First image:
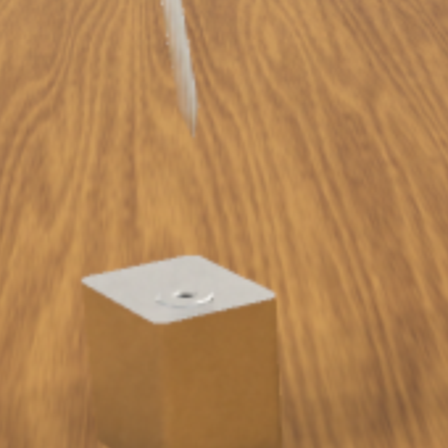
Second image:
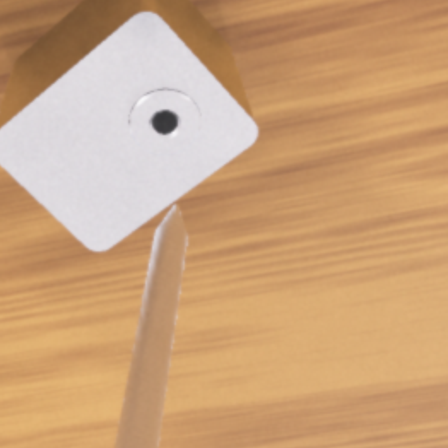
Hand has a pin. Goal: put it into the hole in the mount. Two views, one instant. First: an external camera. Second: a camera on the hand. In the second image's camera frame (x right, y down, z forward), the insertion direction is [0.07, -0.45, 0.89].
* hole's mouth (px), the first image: (185, 294)
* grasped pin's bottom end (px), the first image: (193, 137)
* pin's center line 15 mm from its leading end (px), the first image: (181, 65)
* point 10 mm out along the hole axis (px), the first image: (182, 250)
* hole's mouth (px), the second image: (165, 124)
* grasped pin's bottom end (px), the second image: (176, 205)
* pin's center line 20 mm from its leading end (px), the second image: (158, 312)
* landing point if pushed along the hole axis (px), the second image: (165, 102)
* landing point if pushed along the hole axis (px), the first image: (203, 294)

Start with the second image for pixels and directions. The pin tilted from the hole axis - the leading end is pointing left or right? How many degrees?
10 degrees right

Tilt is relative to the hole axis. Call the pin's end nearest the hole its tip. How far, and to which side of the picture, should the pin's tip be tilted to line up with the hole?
10° to the left

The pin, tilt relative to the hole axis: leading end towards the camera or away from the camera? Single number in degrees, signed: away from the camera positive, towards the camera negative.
-7

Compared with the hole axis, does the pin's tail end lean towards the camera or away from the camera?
away

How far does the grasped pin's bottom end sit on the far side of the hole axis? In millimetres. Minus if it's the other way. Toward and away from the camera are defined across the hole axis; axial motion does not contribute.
-4.1

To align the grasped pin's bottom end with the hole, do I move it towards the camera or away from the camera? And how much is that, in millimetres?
4.1 mm away
